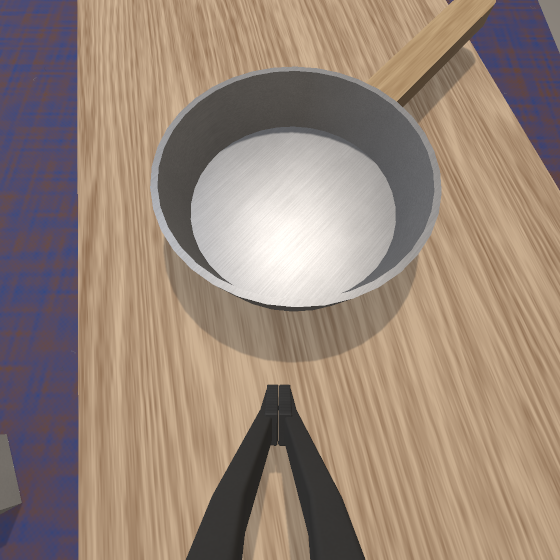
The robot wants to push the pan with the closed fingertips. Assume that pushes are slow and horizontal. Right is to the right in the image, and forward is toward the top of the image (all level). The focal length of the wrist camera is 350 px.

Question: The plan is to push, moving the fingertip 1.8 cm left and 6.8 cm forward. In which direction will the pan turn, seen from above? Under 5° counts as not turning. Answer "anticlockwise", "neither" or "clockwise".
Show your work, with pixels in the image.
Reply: The push goes from [278, 398] to [244, 265].
In the image, it goes mostly up.
The center of mass is at [305, 185]. Projected to the push's height, it's at [304, 192].
The push's line passes left of the center of mass.
Pushing up, left of the center of mass, turns it clockwise.
Answer: clockwise

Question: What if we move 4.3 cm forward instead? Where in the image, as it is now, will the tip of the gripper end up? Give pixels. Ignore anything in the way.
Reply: [278, 309]

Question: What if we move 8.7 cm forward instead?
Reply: [278, 234]

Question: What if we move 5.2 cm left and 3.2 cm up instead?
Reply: [143, 393]

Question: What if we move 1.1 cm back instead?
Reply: [278, 423]
